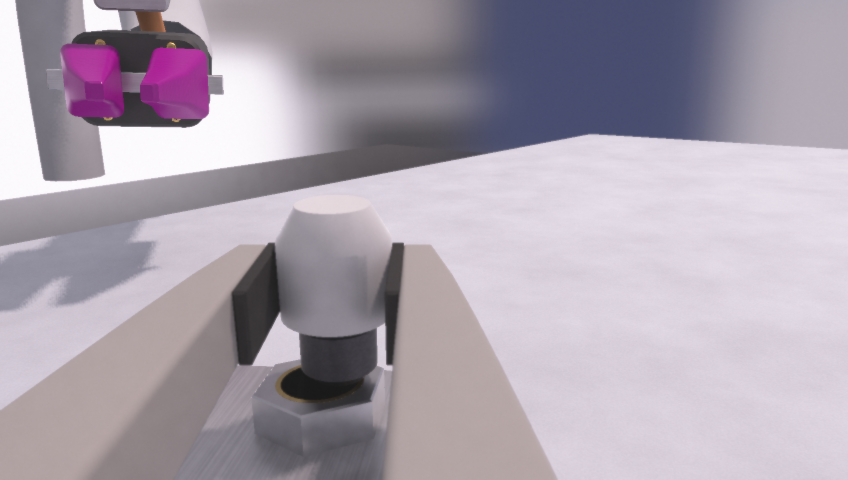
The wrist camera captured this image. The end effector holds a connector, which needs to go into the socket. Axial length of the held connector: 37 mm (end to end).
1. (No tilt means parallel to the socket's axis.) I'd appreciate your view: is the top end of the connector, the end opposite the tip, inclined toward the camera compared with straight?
Yes

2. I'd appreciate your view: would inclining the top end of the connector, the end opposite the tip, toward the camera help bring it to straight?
No

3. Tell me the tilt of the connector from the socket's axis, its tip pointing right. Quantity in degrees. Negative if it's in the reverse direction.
-1
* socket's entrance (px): (320, 380)
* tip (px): (340, 372)
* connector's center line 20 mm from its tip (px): (336, 284)
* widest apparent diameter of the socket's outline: 79 px
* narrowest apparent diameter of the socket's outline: 36 px
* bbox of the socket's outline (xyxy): [280, 363, 359, 400]
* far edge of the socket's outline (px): (319, 363)
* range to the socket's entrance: 14.1 cm
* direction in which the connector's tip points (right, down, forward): [0.00, 0.95, 0.31]
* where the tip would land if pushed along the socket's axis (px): (340, 379)
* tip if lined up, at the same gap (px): (319, 373)
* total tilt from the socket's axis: 3°
